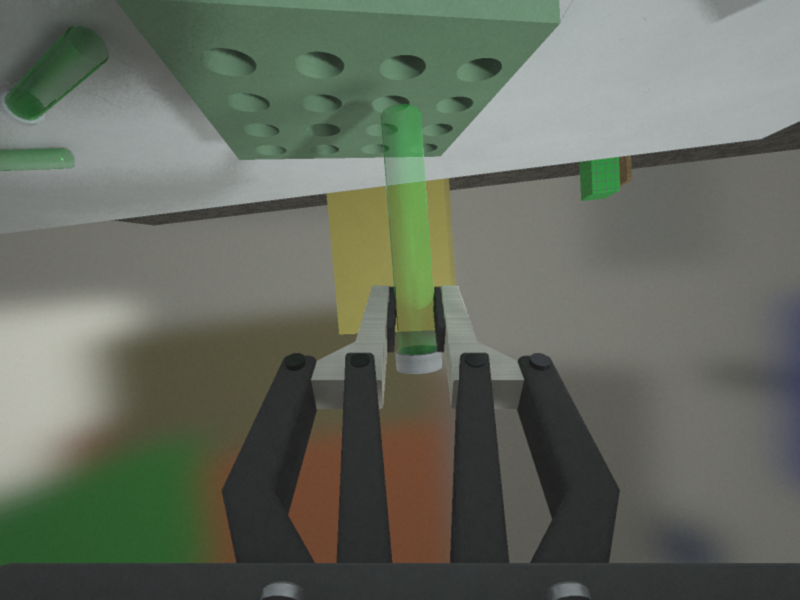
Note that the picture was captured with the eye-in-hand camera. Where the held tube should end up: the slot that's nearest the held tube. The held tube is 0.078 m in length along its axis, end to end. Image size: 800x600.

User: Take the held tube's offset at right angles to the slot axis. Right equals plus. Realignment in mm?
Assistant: 2 mm
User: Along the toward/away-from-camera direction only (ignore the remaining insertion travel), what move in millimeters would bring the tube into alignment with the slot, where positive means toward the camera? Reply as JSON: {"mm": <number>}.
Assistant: {"mm": 3}
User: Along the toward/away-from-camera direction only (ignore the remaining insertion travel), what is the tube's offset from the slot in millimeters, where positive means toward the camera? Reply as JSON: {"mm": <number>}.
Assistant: {"mm": -3}
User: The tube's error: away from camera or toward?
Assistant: Away from the camera.
